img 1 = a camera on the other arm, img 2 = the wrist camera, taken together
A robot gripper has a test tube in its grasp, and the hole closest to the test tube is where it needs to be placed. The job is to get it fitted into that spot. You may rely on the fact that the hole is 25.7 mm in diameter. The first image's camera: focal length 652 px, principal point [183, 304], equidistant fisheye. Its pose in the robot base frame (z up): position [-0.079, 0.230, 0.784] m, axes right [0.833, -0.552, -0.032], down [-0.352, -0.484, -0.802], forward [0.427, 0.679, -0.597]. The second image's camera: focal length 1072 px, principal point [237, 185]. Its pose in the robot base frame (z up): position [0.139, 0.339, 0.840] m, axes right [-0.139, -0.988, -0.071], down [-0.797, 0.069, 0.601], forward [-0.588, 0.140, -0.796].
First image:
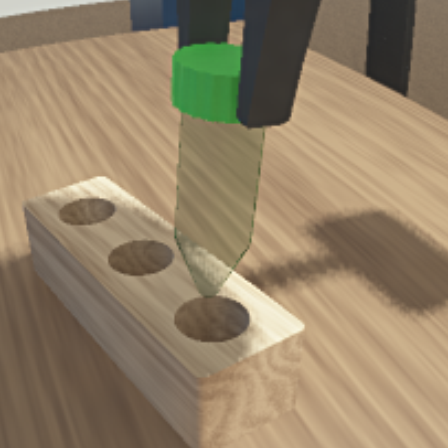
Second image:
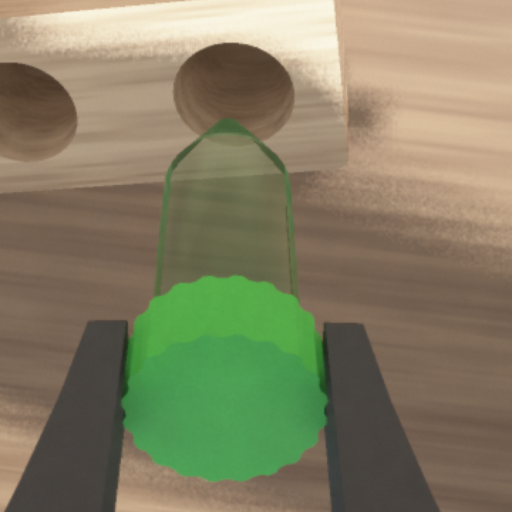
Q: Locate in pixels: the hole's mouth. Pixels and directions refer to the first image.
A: [212, 318]

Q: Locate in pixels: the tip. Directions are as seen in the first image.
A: [207, 292]

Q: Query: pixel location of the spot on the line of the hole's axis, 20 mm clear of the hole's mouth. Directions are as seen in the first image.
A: [211, 268]

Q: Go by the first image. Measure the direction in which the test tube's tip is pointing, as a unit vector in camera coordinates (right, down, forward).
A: [-0.05, 0.78, 0.63]

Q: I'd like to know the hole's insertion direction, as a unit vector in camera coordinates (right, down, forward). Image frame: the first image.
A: [0.03, 0.80, 0.60]

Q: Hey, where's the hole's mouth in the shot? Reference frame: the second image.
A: [233, 96]

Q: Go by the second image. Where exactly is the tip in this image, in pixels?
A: [228, 130]

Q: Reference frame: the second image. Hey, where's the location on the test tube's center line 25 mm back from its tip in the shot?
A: [227, 200]

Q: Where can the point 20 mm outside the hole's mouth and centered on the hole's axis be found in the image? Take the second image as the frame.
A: [226, 150]

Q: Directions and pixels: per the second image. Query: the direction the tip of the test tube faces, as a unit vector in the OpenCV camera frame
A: [0.00, -0.56, 0.83]

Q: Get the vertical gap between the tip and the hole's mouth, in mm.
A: 11.0 mm

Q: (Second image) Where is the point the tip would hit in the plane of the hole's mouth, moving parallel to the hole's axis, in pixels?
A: [232, 101]

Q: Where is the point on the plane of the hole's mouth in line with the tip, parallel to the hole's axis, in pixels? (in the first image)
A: [208, 318]

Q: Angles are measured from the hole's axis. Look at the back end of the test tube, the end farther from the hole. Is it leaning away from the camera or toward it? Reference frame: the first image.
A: Toward it

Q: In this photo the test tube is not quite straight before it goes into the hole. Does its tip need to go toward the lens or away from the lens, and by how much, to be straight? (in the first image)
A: Toward the lens, 2.3°

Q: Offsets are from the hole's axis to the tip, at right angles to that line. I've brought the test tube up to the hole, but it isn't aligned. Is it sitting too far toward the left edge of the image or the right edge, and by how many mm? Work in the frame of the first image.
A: The left edge, 1.4 mm

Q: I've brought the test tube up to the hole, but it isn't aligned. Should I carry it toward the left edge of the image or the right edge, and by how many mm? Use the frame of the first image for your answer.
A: The right edge, 1.4 mm

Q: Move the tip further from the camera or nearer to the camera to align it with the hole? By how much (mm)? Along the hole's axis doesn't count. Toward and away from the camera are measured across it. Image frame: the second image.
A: Nearer, 1.4 mm
